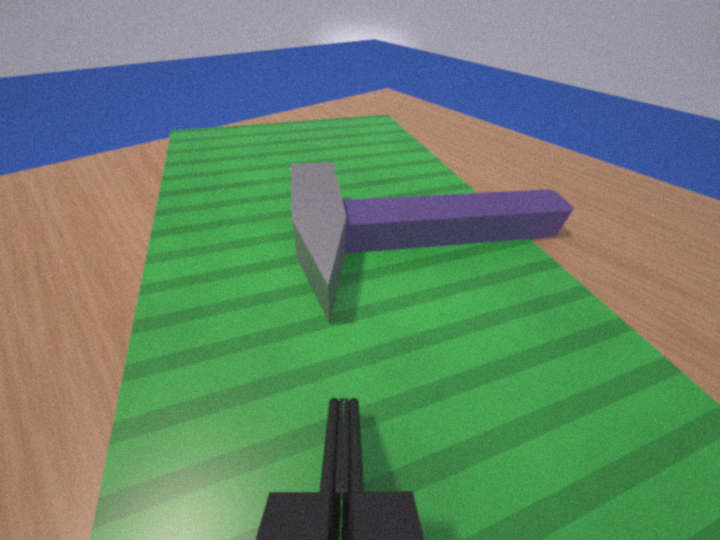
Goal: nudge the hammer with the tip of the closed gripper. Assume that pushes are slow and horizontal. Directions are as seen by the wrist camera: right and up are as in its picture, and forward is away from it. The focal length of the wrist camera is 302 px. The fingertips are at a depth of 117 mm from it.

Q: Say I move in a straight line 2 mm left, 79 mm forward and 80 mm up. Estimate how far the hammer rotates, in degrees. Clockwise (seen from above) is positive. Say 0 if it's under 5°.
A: 0

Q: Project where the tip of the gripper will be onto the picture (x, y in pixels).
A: (347, 236)

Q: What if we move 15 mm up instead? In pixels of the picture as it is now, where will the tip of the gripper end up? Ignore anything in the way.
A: (343, 382)

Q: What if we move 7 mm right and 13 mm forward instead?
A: (360, 405)

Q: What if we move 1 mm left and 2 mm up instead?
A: (342, 415)
